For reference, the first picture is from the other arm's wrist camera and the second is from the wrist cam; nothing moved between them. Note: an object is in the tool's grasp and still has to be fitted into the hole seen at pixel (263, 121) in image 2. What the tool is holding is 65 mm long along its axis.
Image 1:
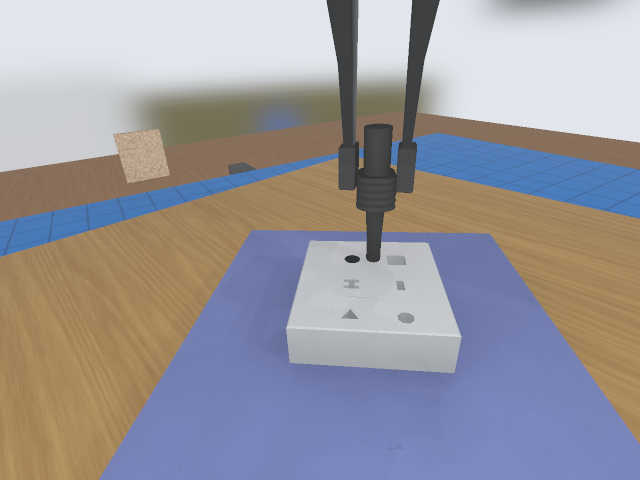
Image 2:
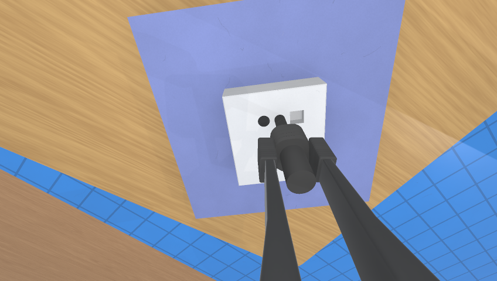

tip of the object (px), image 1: (373, 258)
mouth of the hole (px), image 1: (352, 259)
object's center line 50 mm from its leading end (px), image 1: (377, 161)
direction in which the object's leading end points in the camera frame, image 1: [0.04, 0.89, 0.46]
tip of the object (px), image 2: (279, 119)
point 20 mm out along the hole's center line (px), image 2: (266, 134)
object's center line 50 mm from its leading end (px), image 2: (294, 161)
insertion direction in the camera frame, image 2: [-0.01, -0.48, 0.88]
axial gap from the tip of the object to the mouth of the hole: 0.4 mm
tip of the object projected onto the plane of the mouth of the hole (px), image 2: (279, 119)
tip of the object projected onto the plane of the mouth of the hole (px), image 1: (373, 259)

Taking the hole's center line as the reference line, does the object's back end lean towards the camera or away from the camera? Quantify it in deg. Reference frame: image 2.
0°
